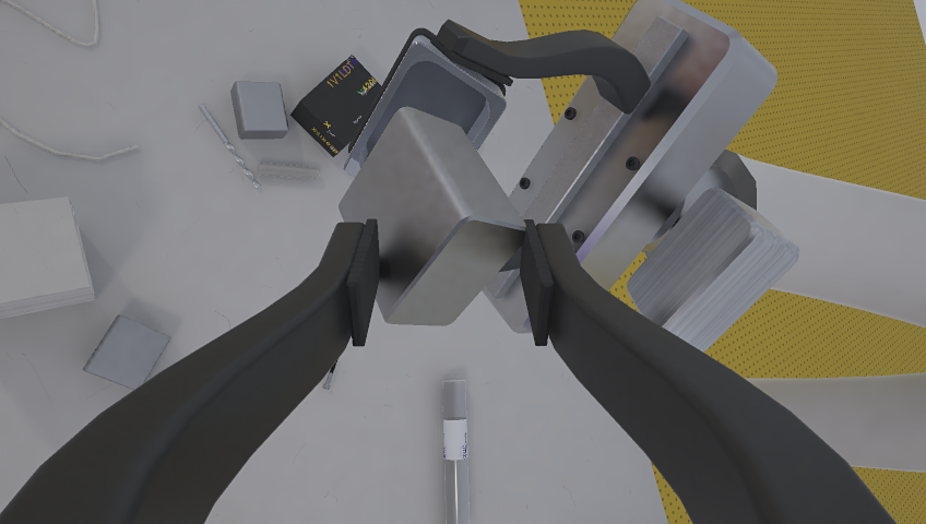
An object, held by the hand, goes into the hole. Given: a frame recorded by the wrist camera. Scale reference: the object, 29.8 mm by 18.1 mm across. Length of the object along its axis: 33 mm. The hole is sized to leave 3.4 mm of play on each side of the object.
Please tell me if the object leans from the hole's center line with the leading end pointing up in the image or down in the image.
Up
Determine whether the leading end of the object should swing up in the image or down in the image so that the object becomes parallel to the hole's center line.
Down
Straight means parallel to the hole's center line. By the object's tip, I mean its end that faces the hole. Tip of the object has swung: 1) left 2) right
1
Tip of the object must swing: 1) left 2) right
2
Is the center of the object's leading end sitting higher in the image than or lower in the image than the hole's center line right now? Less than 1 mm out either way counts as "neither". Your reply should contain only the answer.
Higher
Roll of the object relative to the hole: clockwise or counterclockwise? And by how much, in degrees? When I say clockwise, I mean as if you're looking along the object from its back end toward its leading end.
Counterclockwise, 1 deg
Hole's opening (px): (423, 137)
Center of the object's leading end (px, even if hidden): (399, 168)
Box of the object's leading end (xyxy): [337, 104, 462, 220]
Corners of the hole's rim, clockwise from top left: (418, 51), (498, 104), (427, 212), (351, 168)
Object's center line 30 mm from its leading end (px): (451, 267)
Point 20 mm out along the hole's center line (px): (420, 159)
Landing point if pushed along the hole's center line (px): (407, 133)
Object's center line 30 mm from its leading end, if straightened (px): (386, 222)
